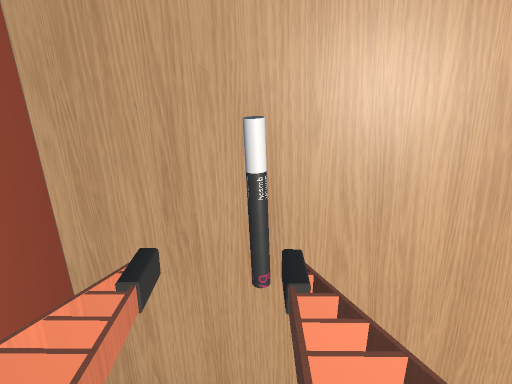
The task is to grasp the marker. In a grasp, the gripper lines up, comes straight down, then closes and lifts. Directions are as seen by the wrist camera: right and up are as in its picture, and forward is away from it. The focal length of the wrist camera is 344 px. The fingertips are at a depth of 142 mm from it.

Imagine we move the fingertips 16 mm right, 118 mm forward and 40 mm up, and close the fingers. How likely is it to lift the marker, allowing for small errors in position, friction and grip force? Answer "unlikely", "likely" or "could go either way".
unlikely

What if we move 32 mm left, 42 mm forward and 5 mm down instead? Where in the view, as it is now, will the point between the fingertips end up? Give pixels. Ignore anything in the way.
[169, 255]

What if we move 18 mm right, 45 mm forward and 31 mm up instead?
[262, 188]

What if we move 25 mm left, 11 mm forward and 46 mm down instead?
[165, 360]
